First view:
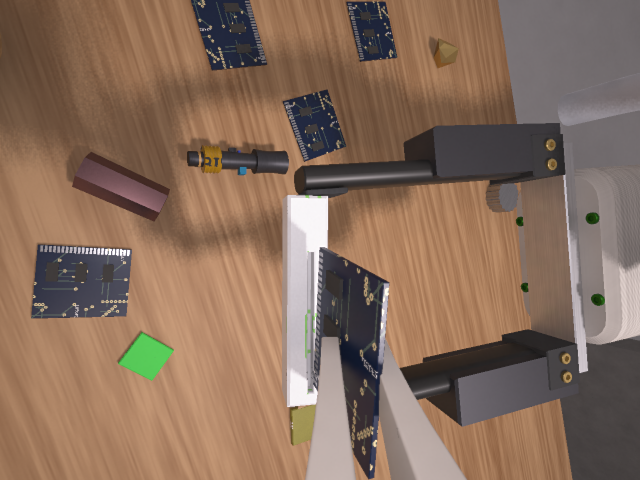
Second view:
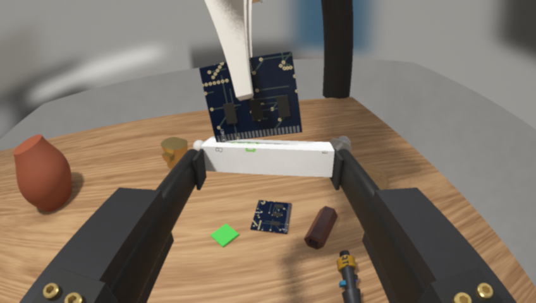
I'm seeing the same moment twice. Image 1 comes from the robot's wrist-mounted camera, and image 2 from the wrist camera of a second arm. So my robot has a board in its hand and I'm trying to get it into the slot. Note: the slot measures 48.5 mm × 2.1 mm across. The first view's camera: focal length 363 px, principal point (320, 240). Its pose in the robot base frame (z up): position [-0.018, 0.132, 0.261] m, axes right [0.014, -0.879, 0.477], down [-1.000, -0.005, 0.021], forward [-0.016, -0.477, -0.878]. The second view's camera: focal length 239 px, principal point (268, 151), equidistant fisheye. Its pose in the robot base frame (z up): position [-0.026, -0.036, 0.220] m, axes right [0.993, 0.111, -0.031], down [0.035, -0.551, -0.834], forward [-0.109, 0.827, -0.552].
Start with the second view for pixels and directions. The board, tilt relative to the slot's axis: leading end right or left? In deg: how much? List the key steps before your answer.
Leading end at (258, 137)
20 mm back along its center line: (251, 101)
If it were straight, that would be at (257, 100)
The difference has a component of 6.5 px left
At about 1.93 px/mm, that's 6.5 / 1.93 = 3.4 mm
Its back end leans asin(3.4 / 20) = 10° that way, so its leading end points right
=> right, 10°
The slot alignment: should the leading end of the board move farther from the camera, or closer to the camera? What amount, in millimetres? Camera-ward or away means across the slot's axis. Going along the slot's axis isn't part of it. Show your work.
The second view: leading end at (258, 137), slot at (253, 142)
The first view: leading end at (318, 317), slot at (310, 322)
Let g be the gap along the axis, d the offset away from the second view's camera, and s the offset to the right in the second view
s ≈ 2.4 mm
In the second view it looks 3.1 mm out along the axis: 0.96 g + 0.27 d = 3.1
In the first view it looks 3.0 mm across the axis (right is positive): -0.87 d + 0.5 s = 3.0
Solving: g = 3.8 mm, d = -2.1 mm
=> farther, 2.1 mm
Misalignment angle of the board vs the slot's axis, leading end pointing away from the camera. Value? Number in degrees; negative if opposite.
5
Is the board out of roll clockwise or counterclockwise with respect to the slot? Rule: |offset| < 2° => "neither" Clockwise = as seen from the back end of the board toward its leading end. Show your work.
Across its leading end, its midline runs from (217, 142) to (301, 132)
Matched to the slot, that would run from (217, 142) to (301, 132)
So it's rolled about 0°
=> neither
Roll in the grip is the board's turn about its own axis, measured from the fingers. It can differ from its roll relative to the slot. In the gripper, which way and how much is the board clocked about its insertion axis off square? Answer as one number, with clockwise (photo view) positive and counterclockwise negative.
3°
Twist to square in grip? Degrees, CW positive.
-3°
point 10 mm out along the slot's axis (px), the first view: (317, 330)
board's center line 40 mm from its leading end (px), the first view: (373, 380)
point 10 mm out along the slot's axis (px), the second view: (253, 125)
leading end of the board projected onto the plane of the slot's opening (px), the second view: (258, 143)
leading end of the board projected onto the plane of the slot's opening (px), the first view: (315, 314)
